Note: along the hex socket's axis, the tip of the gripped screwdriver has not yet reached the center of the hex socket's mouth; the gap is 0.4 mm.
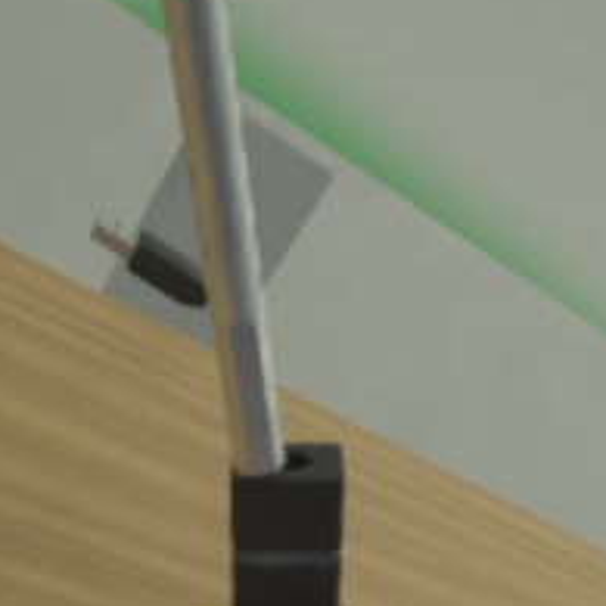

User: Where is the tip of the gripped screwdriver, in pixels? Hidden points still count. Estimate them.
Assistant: (260, 469)

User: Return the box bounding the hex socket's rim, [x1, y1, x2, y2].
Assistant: [262, 452, 312, 469]

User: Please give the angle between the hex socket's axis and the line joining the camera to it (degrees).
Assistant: 70°

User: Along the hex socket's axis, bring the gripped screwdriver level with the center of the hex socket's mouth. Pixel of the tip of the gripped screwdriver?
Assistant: (260, 474)

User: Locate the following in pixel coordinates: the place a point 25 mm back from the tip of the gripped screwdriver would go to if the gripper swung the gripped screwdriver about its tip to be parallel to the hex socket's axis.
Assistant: (259, 39)

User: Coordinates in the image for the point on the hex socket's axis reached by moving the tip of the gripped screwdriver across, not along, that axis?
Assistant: (287, 455)

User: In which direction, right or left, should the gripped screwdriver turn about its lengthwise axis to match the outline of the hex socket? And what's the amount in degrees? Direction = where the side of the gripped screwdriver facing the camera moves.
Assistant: Hard to tell from this view: probably between 25° left and 4° right. A closer look or another angle would help.

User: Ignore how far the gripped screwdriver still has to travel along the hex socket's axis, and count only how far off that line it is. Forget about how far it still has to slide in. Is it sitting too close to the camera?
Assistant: Yes

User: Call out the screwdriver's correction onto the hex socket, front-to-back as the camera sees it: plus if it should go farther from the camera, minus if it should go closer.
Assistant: +2.7 mm

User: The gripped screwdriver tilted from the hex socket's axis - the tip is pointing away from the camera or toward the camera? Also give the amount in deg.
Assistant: 0°

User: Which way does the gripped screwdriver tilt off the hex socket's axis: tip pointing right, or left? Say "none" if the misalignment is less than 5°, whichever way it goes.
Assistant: right

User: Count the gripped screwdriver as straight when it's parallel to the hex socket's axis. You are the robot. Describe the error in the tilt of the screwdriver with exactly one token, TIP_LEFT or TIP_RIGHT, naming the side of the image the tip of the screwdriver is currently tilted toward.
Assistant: TIP_RIGHT
